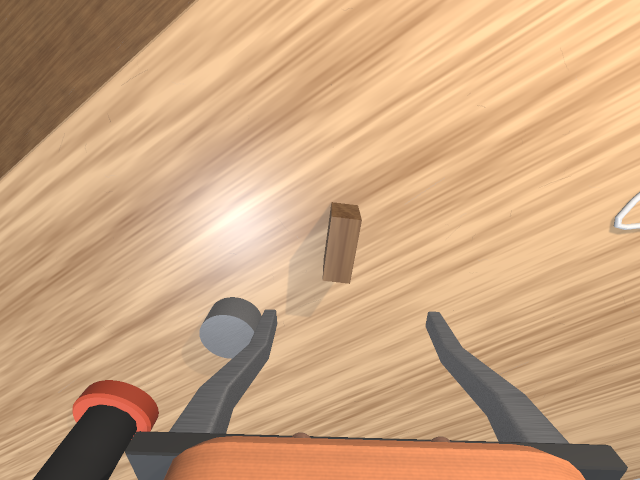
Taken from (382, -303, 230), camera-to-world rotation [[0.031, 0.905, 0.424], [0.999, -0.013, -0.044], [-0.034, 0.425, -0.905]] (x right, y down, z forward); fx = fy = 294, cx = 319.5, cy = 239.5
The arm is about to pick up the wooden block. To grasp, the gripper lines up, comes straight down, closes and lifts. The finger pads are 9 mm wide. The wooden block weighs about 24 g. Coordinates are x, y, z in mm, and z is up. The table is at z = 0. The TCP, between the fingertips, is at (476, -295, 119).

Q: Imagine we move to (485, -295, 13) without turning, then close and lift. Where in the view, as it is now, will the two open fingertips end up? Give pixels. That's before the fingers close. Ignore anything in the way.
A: (299, 240) and (387, 241)

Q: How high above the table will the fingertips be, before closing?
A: 13 mm

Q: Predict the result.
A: It's held firmly, and lifts cleanly.
